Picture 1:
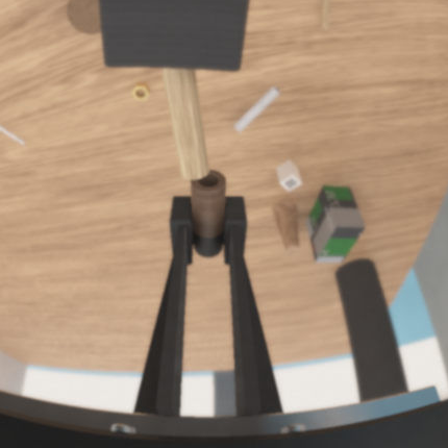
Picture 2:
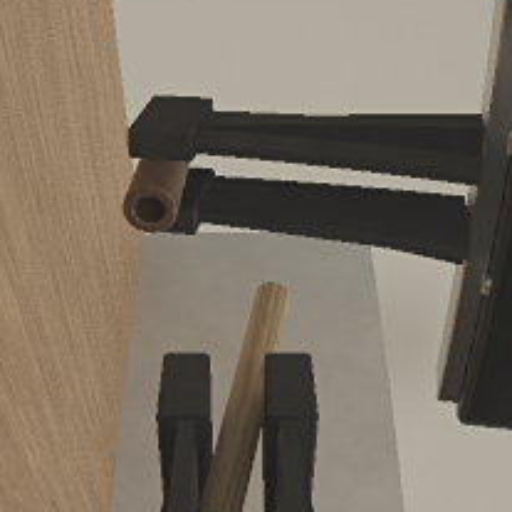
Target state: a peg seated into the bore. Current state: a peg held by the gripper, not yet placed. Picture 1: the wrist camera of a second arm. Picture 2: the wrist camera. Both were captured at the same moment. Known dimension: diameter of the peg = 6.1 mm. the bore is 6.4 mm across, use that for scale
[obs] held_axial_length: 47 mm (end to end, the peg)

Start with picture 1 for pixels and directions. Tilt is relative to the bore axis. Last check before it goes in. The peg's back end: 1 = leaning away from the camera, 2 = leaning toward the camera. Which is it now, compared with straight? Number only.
1

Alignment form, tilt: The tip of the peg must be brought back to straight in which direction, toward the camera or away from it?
The tip must be brought back 7° away from the camera.

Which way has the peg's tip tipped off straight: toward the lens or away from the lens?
Toward the lens, by 7°.

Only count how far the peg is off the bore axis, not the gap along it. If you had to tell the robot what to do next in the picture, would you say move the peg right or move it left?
I'd say move it right.

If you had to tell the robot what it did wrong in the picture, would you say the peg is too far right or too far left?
I'd say it's too far left.

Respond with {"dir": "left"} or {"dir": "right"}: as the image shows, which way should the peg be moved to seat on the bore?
{"dir": "right"}

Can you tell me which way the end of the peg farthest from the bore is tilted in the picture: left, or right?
Left

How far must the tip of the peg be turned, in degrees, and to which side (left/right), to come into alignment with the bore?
7 degrees, left

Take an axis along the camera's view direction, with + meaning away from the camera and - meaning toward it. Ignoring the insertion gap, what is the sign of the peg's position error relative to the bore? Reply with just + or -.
-
